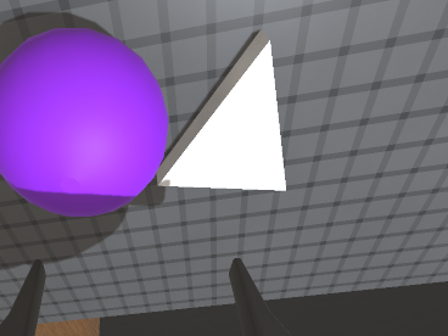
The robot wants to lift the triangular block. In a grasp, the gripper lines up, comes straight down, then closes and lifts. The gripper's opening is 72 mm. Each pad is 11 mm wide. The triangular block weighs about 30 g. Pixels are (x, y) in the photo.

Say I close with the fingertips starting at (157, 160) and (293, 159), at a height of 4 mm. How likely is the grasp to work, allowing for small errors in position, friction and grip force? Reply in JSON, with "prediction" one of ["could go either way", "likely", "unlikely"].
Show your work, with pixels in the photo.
Way in: clear.
The fingers overlap it by 8 mm from their tips.
Width at the pads: 62 mm
Once gripped, the pads press on it about 25° from head-on.
Weight: about 30 g
Center of mass: (232, 141), 12 mm horizontally from the middle of where it's gripped
The pads can hold that.
Answer: {"prediction": "likely"}
